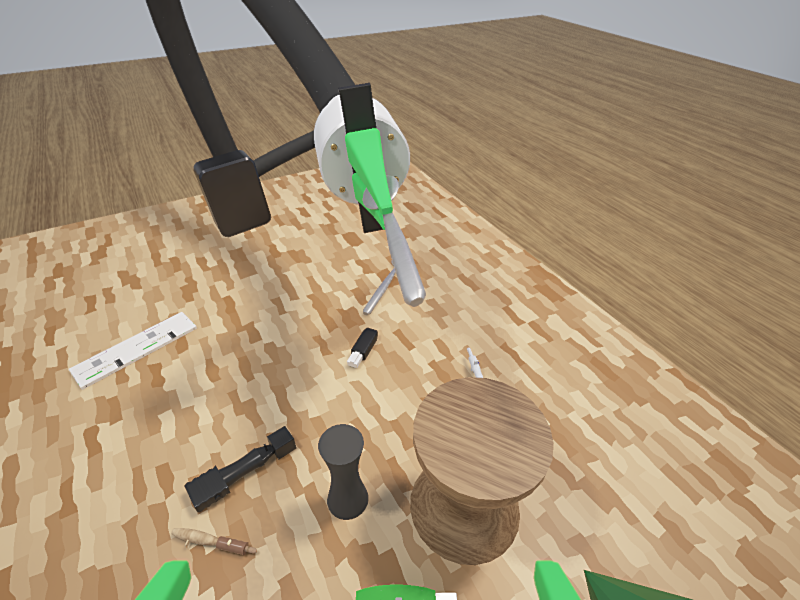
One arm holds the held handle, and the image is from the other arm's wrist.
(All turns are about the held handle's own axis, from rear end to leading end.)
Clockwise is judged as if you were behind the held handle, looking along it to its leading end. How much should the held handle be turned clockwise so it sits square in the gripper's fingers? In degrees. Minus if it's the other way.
-23

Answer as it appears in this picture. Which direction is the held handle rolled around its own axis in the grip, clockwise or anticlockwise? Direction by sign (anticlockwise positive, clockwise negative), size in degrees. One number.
23

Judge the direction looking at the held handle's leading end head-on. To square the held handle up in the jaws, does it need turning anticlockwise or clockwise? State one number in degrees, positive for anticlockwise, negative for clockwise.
-23

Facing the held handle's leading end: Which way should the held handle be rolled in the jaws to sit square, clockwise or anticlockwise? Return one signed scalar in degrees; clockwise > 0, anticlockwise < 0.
23
